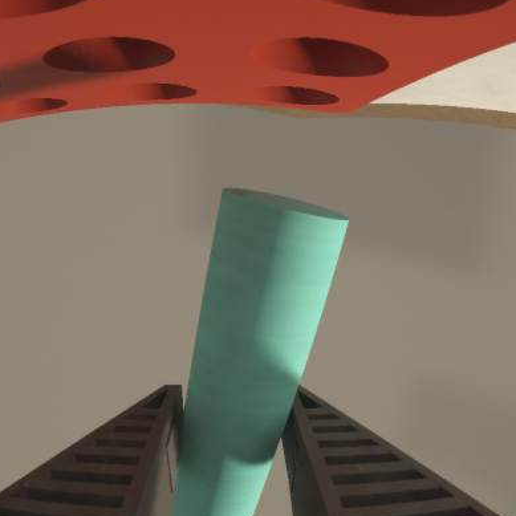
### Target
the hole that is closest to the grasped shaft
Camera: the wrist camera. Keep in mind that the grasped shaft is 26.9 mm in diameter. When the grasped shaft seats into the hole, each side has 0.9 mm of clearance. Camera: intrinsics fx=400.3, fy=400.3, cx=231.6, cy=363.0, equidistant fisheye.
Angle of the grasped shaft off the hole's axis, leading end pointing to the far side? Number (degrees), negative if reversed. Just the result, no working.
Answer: -2

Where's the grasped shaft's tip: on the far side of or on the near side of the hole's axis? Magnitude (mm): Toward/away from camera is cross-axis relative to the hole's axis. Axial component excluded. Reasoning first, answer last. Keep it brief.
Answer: Leading end at (286, 202), hole at (319, 59)
Gap along the axis ≈ 32.5 mm
Pushed straight in, it lands at (295, 53)
Its miss has a component of 4.0 px to the near side
Scale that way ≈ 1.32 px/mm
Offset = 4.0 / 1.32 = 3.0 mm
Answer: 3.0 mm to the near side
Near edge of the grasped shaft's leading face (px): (283, 208)
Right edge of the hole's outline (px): (387, 68)
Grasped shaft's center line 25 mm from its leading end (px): (260, 309)
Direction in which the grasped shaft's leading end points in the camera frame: [0.19, -0.85, -0.49]
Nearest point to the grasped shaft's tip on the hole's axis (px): (310, 203)
